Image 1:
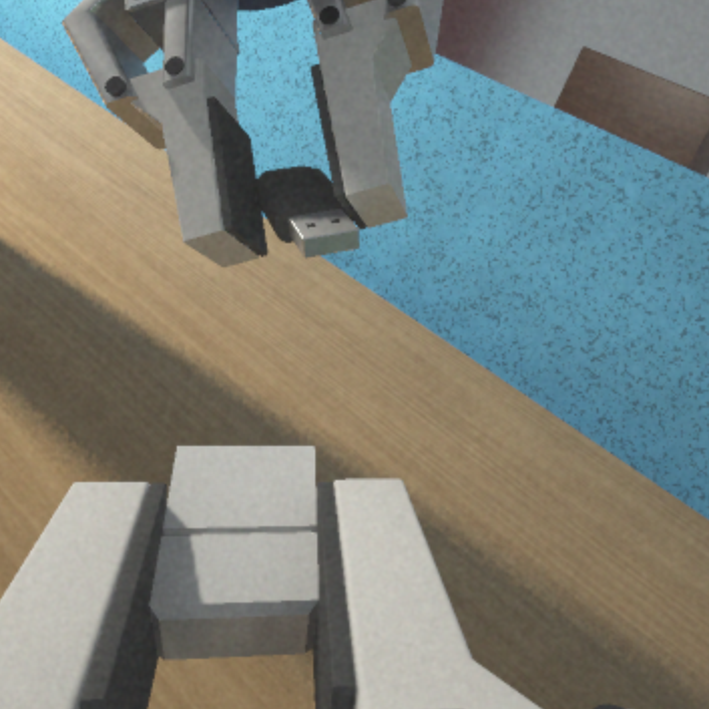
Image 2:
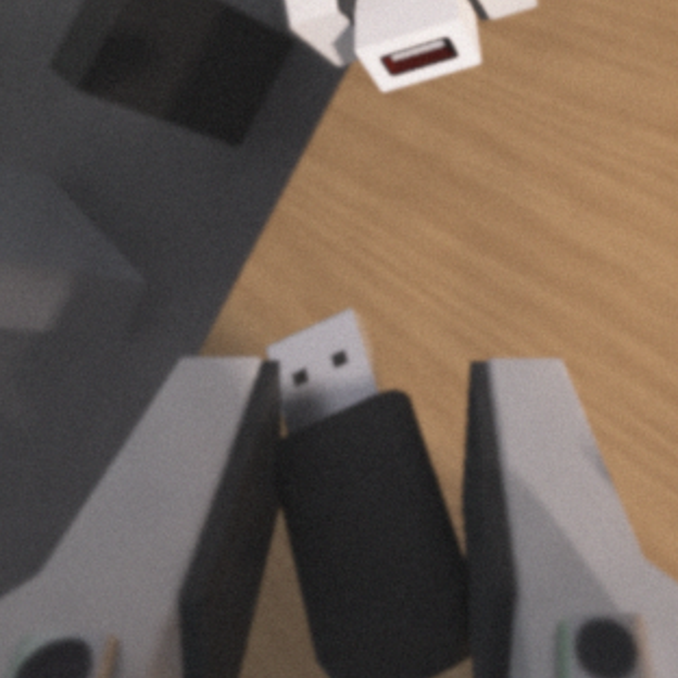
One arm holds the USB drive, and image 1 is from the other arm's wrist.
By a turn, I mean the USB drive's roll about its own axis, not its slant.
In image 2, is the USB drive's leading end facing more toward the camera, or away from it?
Away
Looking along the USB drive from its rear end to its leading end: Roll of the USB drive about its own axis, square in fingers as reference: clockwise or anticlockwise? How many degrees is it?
Anticlockwise, 17°
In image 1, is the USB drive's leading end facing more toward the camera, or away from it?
Toward
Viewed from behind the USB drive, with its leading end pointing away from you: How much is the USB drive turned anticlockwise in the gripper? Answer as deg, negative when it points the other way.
17
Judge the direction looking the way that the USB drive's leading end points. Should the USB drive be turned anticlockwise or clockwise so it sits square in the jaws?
Clockwise
